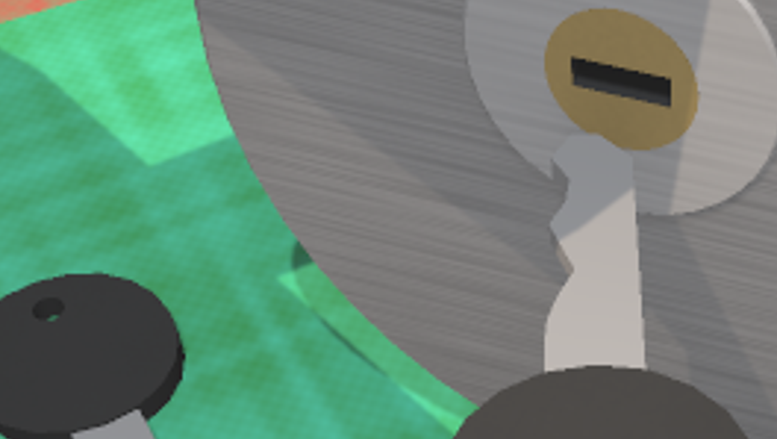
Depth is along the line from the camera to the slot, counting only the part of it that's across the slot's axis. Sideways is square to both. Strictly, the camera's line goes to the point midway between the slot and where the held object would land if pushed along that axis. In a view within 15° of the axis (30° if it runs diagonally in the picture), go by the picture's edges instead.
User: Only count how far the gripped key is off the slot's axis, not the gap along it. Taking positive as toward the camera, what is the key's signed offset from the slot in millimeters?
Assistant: -8 mm
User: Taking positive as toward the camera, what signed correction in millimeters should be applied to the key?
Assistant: +8 mm
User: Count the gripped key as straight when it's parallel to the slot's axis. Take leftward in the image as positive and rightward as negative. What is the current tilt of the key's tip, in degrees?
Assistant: 19°
